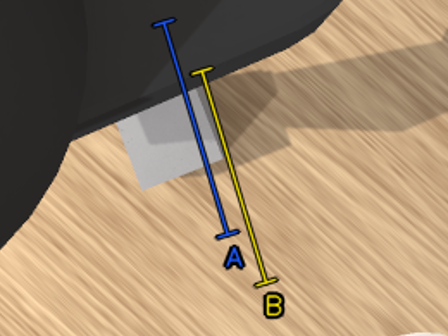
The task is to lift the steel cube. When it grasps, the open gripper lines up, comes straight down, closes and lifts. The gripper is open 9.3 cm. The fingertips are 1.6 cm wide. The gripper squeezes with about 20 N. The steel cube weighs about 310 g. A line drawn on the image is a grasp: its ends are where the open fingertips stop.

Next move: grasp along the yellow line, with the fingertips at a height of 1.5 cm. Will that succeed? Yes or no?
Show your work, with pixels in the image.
Open fingertips: (202, 71) and (266, 282)
Way in: clear.
The fingers overlap it by 1.9 cm from their tips.
They meet a corner or a slope.
That's too steep for friction to hold.
Answer: No
